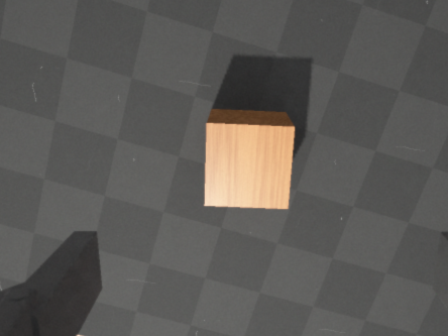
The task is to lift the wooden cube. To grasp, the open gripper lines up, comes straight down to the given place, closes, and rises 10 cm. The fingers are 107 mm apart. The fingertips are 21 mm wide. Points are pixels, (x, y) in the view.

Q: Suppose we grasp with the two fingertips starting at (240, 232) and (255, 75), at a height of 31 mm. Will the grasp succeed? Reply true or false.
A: true
